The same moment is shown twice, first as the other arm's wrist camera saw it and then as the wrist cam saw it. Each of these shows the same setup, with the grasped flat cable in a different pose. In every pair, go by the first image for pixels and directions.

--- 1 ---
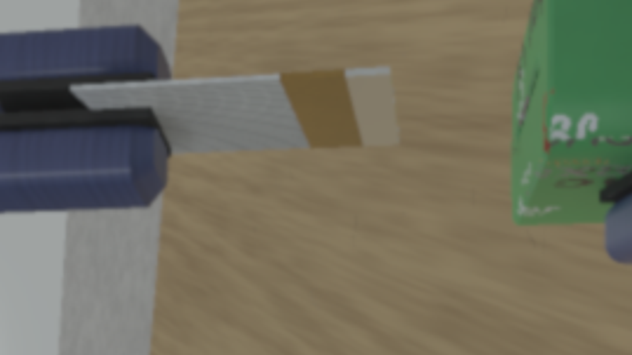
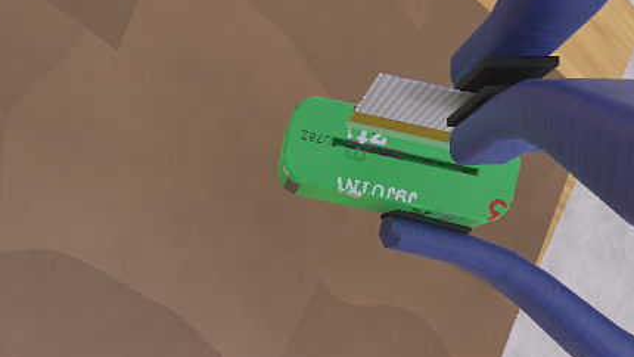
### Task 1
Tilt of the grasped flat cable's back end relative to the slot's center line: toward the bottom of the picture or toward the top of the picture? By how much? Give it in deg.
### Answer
0 degrees
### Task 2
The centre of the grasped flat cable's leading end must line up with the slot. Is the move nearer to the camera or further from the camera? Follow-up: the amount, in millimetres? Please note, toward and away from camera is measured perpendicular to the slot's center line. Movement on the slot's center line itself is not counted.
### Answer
0 mm
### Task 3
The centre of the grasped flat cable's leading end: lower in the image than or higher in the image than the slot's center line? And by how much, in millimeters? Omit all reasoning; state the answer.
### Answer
0 mm
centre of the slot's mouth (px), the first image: (526, 103)

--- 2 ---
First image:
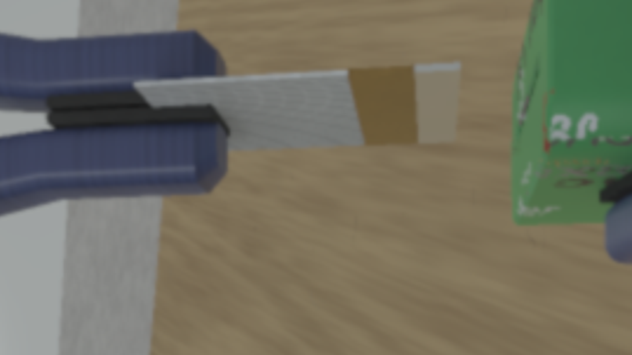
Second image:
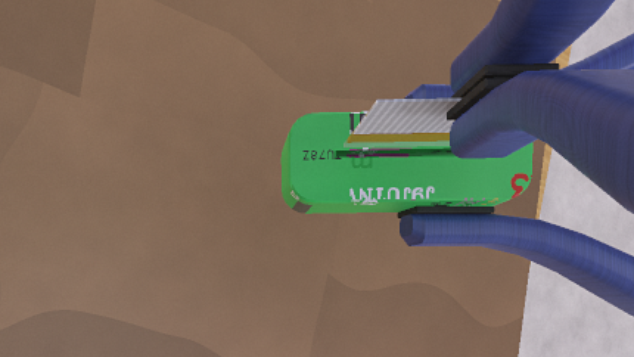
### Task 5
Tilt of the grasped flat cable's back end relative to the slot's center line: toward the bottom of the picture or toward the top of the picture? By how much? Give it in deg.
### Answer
0 degrees
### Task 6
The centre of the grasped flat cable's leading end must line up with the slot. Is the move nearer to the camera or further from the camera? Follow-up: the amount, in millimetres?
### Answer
0 mm
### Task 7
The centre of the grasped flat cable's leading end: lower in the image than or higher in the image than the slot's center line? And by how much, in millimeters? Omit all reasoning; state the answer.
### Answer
0 mm
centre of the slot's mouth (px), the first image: (526, 103)

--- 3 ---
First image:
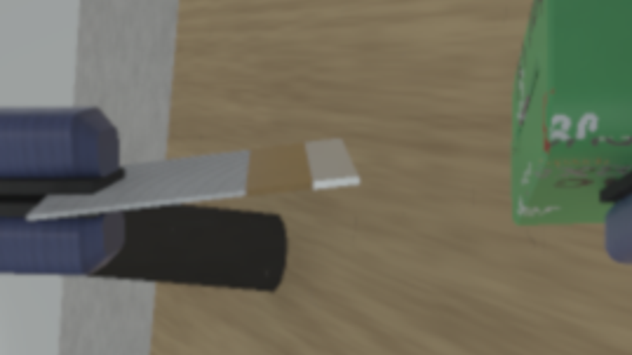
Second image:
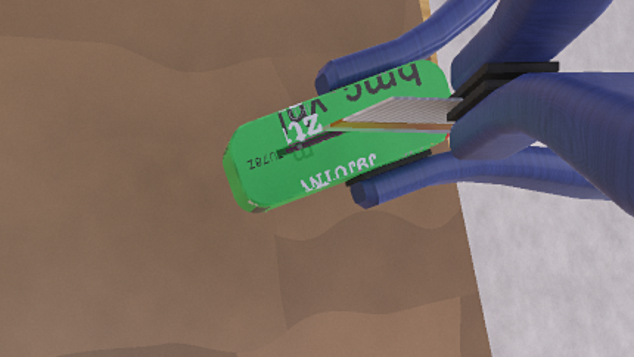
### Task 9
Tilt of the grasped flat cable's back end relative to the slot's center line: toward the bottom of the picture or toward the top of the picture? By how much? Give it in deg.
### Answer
down, 4 degrees
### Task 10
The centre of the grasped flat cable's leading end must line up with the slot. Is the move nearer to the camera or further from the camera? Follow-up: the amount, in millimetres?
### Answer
further, 5 mm
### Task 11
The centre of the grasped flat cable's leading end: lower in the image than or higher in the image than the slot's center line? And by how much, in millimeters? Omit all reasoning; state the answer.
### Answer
lower, 4 mm
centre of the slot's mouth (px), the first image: (526, 103)

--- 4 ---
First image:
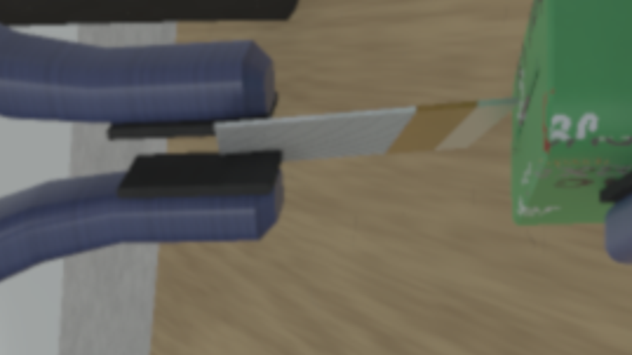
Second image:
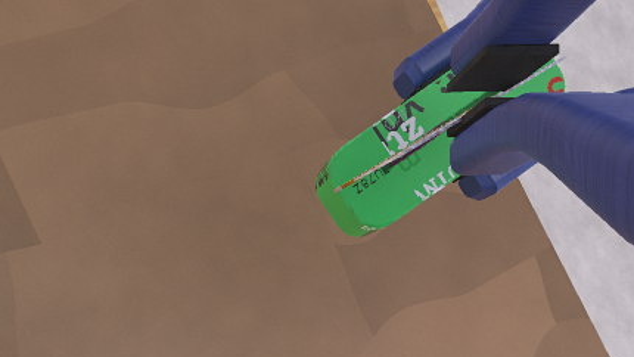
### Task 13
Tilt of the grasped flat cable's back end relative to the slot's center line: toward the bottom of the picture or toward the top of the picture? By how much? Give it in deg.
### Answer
down, 2 degrees
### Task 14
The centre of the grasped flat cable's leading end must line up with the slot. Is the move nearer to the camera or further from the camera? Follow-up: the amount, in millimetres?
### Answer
nearer, 11 mm
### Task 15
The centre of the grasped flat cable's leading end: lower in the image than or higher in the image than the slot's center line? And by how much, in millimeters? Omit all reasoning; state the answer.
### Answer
lower, 2 mm
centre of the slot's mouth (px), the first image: (526, 103)
